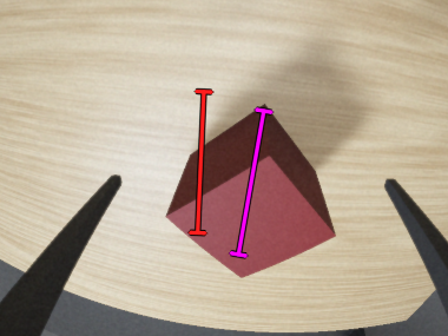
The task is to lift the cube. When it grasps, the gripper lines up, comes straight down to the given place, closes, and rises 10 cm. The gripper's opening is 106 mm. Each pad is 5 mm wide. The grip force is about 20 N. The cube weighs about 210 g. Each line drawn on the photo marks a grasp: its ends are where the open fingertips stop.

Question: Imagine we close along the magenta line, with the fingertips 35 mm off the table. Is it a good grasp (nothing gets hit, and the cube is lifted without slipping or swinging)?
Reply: Yes.
